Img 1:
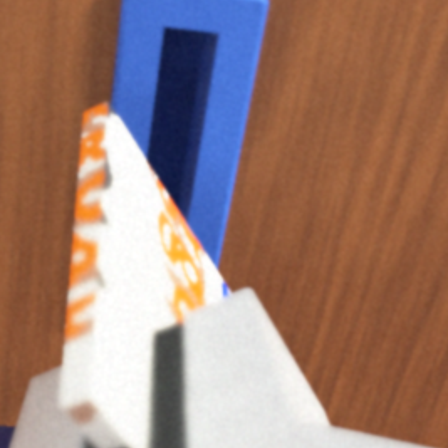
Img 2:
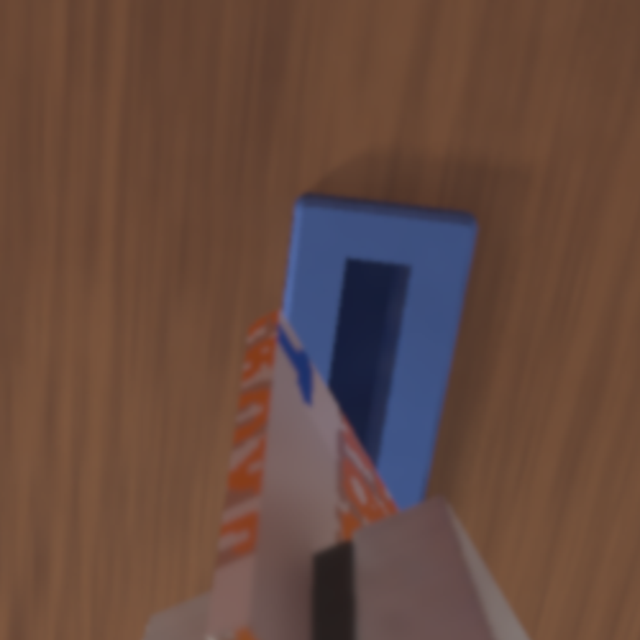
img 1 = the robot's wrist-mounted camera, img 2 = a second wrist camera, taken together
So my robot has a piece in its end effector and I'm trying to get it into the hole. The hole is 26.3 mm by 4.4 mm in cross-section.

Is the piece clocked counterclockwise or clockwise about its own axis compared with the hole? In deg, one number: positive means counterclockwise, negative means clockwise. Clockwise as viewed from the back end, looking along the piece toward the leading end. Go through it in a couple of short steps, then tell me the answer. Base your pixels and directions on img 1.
Across its leading end, its midline runs from [157, 222] to [179, 212]
Matched to the hole, that would run from [156, 216] to [181, 218]
So it's rolled about 35° counterclockwise
Answer: 35
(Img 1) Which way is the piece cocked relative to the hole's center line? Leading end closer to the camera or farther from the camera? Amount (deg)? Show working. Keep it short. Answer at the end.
If it were straight, the piece would be seen about 34° from end-on
It's seen about 36° from end-on
Its back end leans 36 - 34 = 2° farther from the camera, so its leading end points closer to the camera
Answer: 2 degrees closer
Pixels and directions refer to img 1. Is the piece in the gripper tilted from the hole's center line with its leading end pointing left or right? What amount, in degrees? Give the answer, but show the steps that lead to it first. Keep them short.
Leading end at [168, 217]
10 mm back along its center line: [170, 294]
If it were straight, that would be at [168, 290]
The difference has a component of 2.2 px right
At about 13.03 px/mm, that's 2.2 / 13.03 = 0.2 mm
Its back end leans asin(0.2 / 10) = 1° that way, so its leading end points left
Answer: 1 degree left
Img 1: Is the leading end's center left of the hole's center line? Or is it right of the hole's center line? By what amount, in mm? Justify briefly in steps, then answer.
Leading end at [168, 217], hole at [170, 172]
Gap along the axis ≈ 5.2 mm
Pushed straight in, it lands at [168, 184]
Its miss has a component of 1.5 px left
Scale that way ≈ 11.53 px/mm
Offset = 1.5 / 11.53 = 0.1 mm
Answer: 0.1 mm left
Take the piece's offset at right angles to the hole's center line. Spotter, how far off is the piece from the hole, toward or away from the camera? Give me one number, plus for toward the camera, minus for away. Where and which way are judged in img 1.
-1.2 mm
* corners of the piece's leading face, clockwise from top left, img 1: [84, 111], [107, 100], [241, 308], [220, 317]
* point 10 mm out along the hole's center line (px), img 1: [170, 238]
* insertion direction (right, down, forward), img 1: [0.00, -0.64, 0.77]
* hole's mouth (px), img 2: [352, 439]
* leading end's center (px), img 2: [355, 466]
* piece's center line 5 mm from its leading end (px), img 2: [355, 507]
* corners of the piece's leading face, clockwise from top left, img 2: [249, 322], [280, 307], [450, 595], [422, 606]
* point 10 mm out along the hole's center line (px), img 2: [354, 523]
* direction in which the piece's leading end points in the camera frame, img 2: [0.01, -0.56, 0.83]
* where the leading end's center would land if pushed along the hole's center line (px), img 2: [354, 425]
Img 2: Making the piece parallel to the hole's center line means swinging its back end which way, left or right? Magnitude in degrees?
1 degree right
